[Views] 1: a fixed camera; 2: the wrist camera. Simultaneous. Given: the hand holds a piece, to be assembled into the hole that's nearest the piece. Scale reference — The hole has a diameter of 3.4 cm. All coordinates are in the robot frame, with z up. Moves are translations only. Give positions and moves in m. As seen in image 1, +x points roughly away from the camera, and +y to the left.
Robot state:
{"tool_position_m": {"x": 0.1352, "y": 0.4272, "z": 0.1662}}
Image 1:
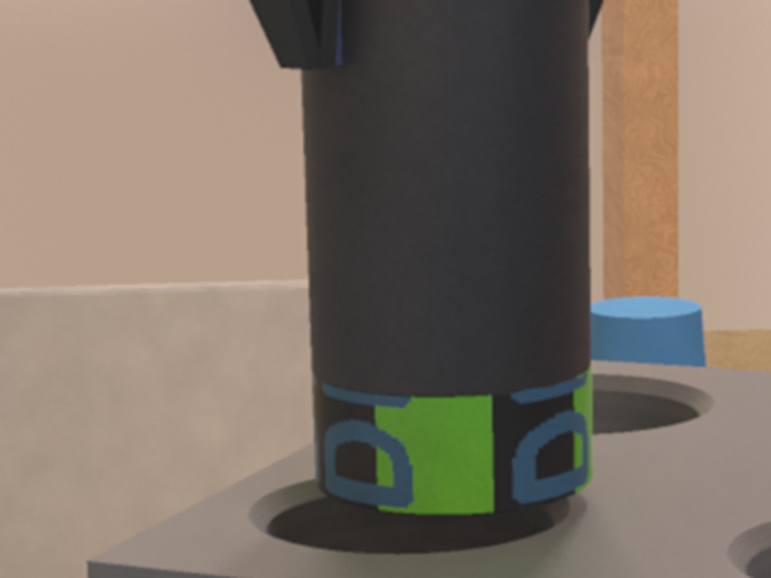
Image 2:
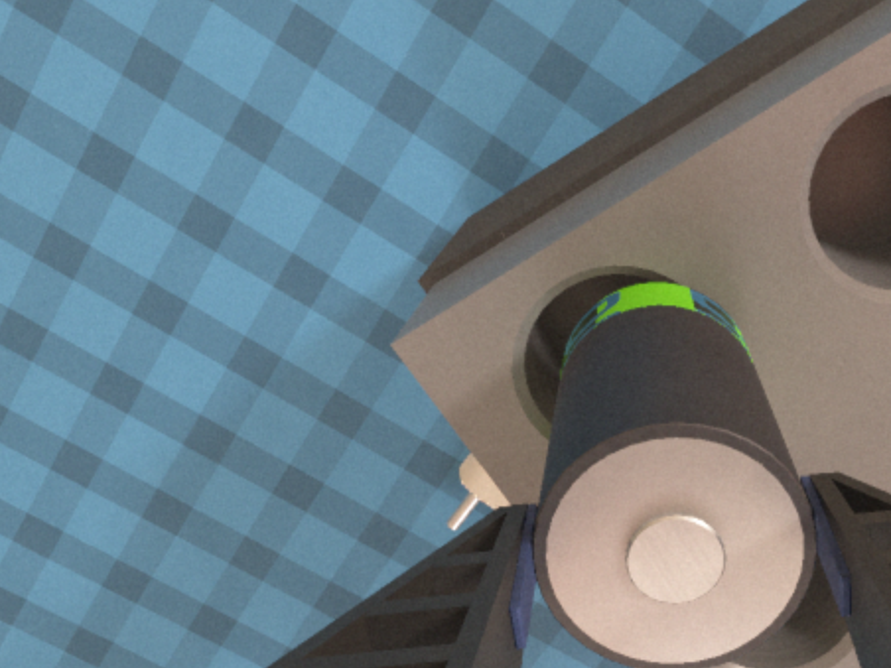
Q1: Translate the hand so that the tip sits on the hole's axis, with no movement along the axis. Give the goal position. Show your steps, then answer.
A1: Now at {"x": 0.1352, "y": 0.4272, "z": 0.1662}
Move by {"x": -0.0032, "y": 0.0058, "z": 0.0000}
x: 0.1352 - 0.0032 = 0.1320
y: 0.4272 + 0.0058 = 0.4330
z: 0.1662 + 0.0000 = 0.1662
Answer: {"x": 0.1320, "y": 0.4330, "z": 0.1662}
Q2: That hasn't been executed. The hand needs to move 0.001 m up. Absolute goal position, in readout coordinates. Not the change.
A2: {"x": 0.1352, "y": 0.4272, "z": 0.1672}
